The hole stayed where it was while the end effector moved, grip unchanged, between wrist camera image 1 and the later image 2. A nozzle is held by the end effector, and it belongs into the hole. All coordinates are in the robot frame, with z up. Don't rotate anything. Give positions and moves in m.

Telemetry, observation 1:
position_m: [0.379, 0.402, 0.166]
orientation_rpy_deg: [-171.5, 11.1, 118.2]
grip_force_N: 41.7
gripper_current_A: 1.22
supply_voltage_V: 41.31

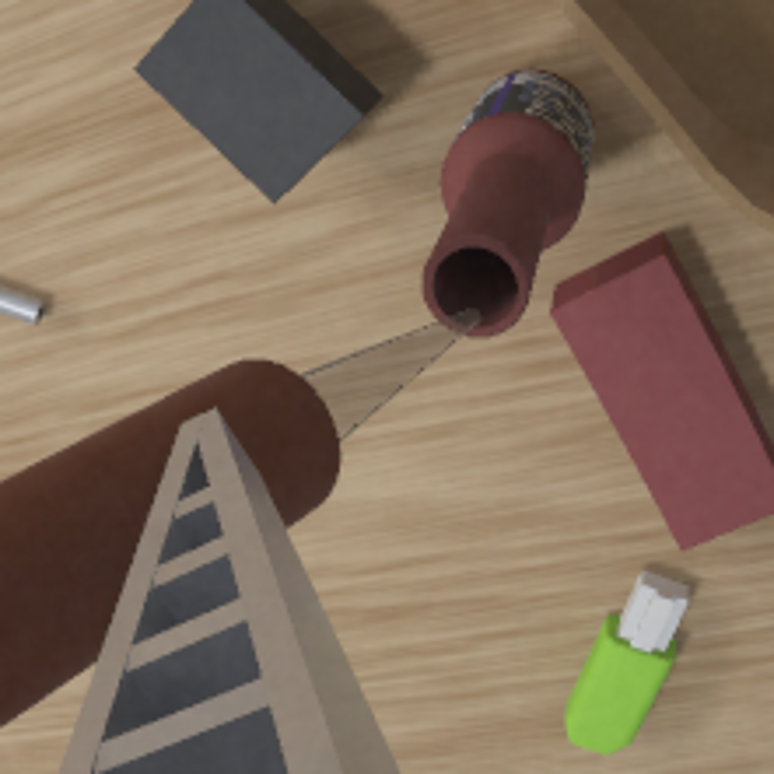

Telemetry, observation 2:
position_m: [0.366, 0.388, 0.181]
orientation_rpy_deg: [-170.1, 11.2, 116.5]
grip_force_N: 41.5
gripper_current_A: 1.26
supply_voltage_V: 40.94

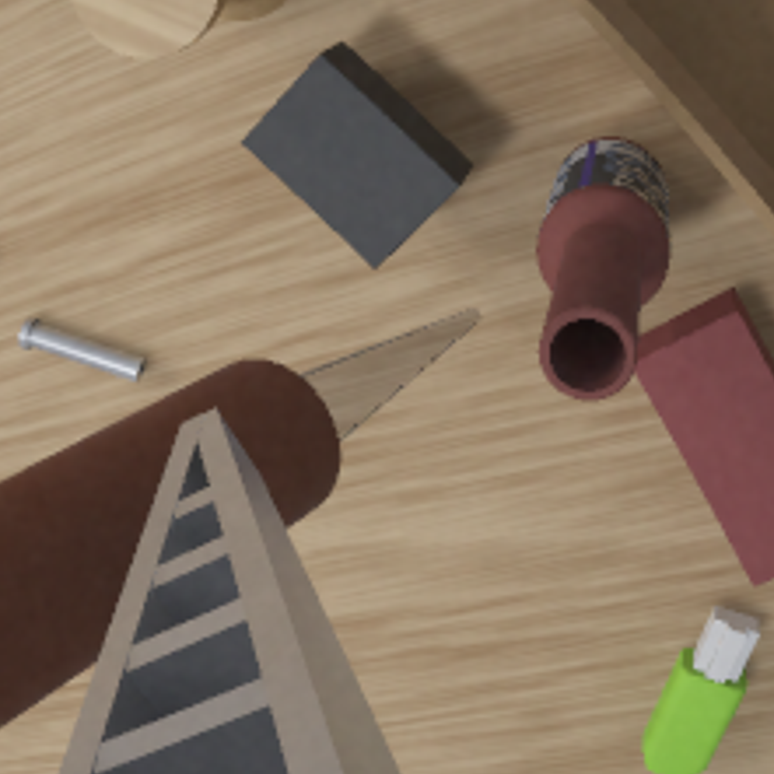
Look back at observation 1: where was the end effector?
[0.379, 0.402, 0.166]
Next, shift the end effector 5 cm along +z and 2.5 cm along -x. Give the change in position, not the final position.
[-0.025, 0.000, 0.050]
